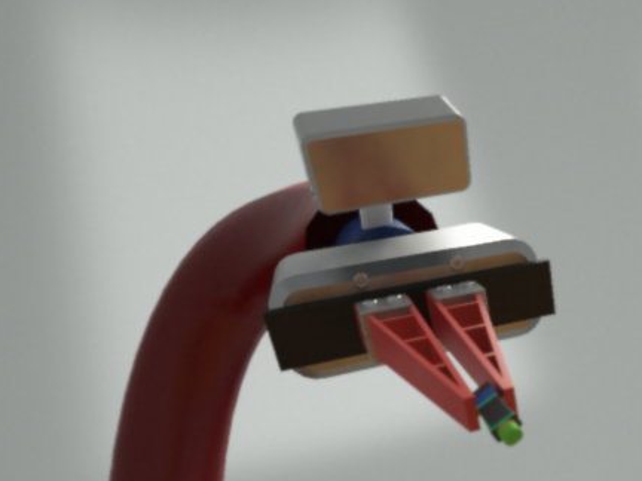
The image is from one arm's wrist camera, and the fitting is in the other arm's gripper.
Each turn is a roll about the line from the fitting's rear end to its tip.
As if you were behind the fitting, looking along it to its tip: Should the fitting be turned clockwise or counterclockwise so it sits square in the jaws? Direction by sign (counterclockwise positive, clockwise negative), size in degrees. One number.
26
